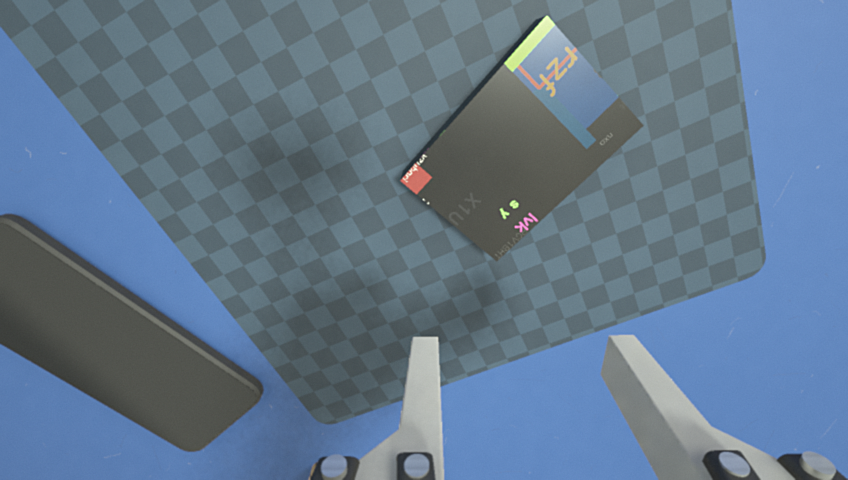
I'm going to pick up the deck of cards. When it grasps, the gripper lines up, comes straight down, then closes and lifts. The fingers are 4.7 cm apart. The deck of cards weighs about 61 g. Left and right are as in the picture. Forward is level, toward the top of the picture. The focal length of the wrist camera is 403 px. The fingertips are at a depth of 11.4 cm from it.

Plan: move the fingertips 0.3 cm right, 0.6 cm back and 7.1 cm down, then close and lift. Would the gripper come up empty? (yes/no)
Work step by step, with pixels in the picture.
Open fingertips: (441, 260) and (545, 259)
Their height above the table: 1.9 cm
Way in: clear.
Between the pads: nothing. They close 0.3 cm short of it.
Answer: yes

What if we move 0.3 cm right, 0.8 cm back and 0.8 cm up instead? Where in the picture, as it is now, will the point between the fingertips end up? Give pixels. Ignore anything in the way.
(533, 400)

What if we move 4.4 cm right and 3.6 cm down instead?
(619, 289)

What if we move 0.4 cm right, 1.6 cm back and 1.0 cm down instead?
(521, 375)

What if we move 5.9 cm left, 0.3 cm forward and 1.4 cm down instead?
(323, 318)

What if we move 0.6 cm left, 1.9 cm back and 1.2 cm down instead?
(488, 378)

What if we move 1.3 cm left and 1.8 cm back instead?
(471, 402)

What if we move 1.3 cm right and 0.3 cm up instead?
(568, 364)

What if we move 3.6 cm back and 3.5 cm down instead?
(493, 369)
